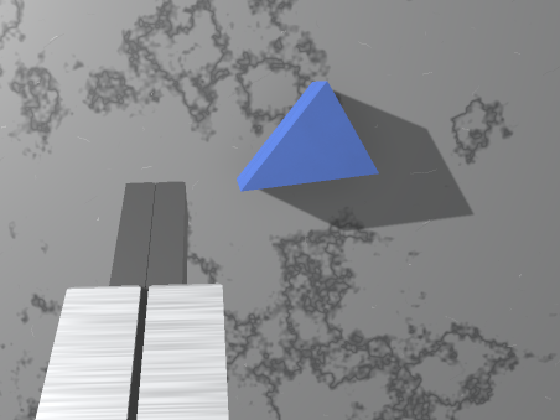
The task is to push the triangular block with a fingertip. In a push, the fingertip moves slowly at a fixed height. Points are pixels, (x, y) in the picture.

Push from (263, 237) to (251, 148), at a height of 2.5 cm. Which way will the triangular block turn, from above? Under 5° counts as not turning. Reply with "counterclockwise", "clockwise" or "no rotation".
clockwise
